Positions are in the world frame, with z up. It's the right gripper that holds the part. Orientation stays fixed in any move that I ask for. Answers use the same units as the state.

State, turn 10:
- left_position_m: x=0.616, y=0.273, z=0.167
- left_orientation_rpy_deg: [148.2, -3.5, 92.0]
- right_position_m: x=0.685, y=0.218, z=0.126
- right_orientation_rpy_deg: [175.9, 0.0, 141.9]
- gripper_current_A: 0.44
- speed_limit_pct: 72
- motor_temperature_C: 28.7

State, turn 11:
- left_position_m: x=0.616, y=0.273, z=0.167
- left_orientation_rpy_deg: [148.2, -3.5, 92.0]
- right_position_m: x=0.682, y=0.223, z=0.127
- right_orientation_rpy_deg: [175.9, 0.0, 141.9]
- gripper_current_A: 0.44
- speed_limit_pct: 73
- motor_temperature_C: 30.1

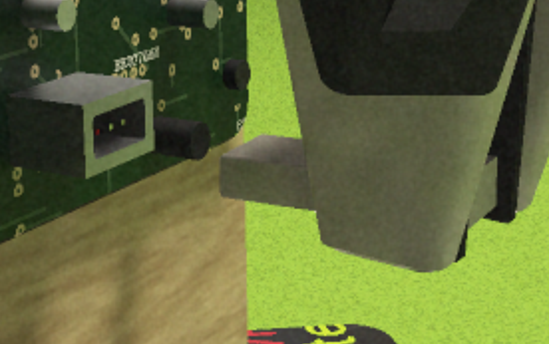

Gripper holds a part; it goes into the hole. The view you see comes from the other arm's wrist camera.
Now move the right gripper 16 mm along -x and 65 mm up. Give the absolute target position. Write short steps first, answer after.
Now at x=0.682, y=0.223, z=0.127
Move by x=-0.016, y=0.000, z=0.065
x: 0.682 - 0.016 = 0.666
y: 0.223 + 0.000 = 0.223
z: 0.127 + 0.065 = 0.192
Answer: x=0.666, y=0.223, z=0.192
